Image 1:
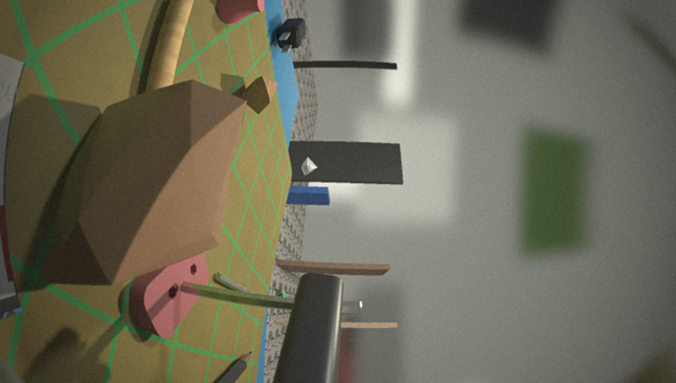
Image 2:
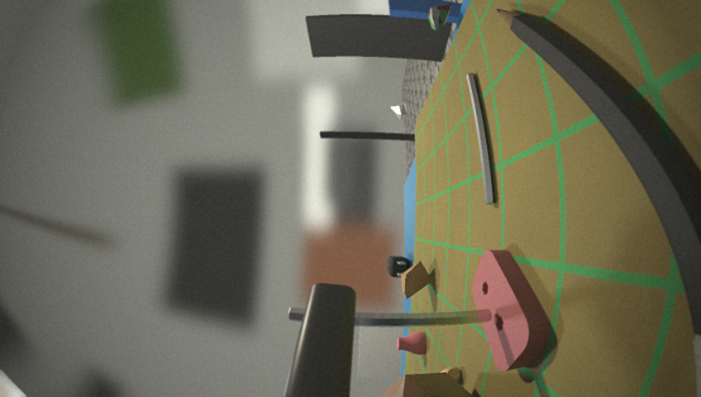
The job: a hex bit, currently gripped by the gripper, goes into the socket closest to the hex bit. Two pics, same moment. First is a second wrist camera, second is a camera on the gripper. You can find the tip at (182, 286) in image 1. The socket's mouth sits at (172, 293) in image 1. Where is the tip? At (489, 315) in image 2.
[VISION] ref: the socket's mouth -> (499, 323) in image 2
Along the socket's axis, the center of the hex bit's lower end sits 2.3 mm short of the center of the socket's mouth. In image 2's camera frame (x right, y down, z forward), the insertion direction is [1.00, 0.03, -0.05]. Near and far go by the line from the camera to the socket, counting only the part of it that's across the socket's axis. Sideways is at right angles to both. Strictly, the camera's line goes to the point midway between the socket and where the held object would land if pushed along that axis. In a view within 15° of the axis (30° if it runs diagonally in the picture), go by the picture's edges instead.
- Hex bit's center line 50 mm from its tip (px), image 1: (313, 306)
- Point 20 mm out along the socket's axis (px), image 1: (218, 303)
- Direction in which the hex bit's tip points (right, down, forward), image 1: [-1.00, -0.03, 0.04]
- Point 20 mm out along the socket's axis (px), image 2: (442, 328)
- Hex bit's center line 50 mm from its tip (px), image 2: (337, 318)
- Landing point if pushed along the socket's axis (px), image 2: (495, 314)
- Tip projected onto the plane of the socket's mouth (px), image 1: (178, 285)
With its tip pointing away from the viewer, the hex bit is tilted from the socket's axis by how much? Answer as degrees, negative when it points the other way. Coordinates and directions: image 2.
0
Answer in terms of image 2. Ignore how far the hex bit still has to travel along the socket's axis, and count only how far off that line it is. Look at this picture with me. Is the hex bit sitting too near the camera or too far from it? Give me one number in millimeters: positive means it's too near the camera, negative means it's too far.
-2.9 mm
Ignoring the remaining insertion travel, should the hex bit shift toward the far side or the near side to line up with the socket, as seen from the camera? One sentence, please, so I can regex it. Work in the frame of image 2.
It should shift toward the near side.
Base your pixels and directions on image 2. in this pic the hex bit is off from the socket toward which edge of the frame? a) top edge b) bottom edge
a
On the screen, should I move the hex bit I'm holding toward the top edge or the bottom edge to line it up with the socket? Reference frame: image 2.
bottom
